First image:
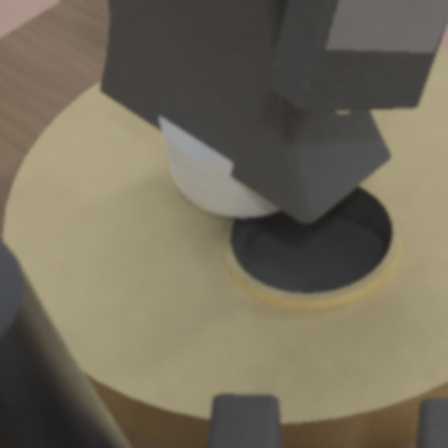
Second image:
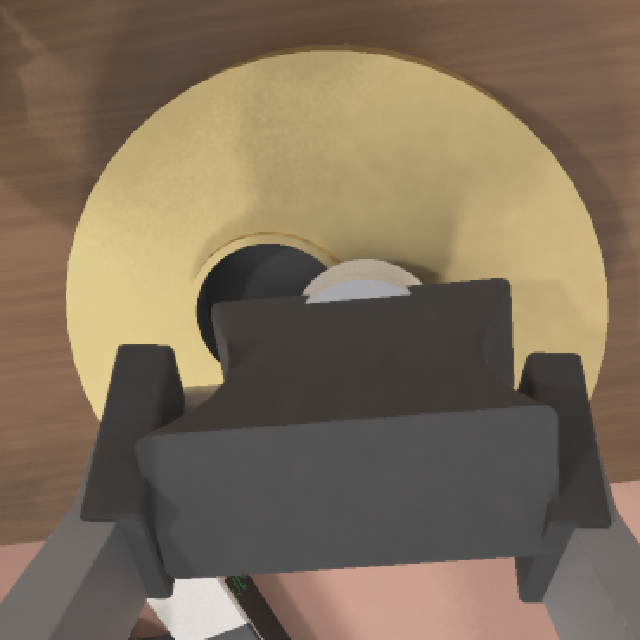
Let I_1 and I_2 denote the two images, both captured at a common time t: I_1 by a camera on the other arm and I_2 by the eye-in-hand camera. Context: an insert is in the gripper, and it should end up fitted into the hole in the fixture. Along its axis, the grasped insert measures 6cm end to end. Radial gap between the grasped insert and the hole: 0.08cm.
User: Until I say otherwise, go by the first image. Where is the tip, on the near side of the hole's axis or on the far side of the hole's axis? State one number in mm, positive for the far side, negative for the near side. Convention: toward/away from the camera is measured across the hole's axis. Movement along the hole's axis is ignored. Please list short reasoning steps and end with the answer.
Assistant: The first image: tip at (248, 165), hole at (311, 232)
The second image: tip at (366, 328), hole at (272, 317)
Let g be the gap along the axis, d the offset away from the first image's camera, and s the offset to the right in the first image
s ≈ -9.9 mm
In the first image it looks 13.3 mm out along the axis: 0.72 g + 0.7 d + 0.02 s = 13.3
In the second image it looks 17.7 mm across the axis (right is positive): 0.96 d - 0.29 s = 17.7
Solving: g = 3.7 mm, d = 15.4 mm
So: 15.4
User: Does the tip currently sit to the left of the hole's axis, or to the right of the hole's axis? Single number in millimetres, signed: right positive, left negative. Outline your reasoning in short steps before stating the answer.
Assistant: Tip at (248, 165), hole at (311, 232)
Gap along the axis ≈ 3.9 mm
Pushed straight in, it lands at (250, 181)
Its miss has a component of 53.7 px left
Scale that way ≈ 5.42 px/mm
Offset = 53.7 / 5.42 = 9.9 mm
So: -9.9
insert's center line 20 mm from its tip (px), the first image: (234, 74)
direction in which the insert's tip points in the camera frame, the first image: [0.01, 0.54, 0.84]
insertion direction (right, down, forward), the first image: [0.02, 0.55, 0.83]
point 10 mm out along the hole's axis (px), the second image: (267, 337)
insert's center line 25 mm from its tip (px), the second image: (361, 383)
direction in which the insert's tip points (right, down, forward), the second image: [0.02, -0.44, 0.90]
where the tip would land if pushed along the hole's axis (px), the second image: (367, 321)
